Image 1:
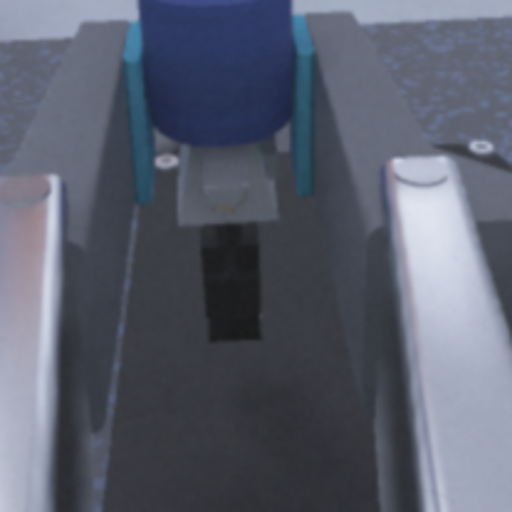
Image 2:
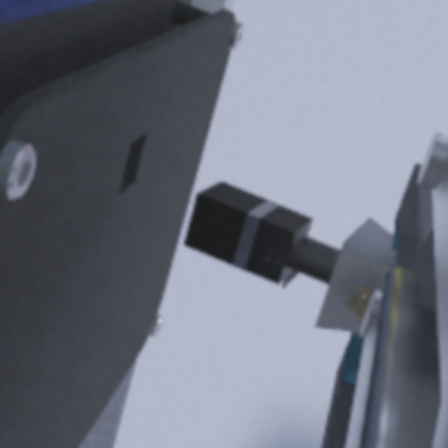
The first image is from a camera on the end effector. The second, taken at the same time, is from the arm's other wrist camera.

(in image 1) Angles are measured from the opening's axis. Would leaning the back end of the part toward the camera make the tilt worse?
Yes
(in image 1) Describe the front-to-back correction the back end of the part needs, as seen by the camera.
Leaning away from the camera
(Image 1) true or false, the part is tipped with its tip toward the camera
false
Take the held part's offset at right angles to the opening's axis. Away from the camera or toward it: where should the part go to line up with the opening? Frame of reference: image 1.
Away from it
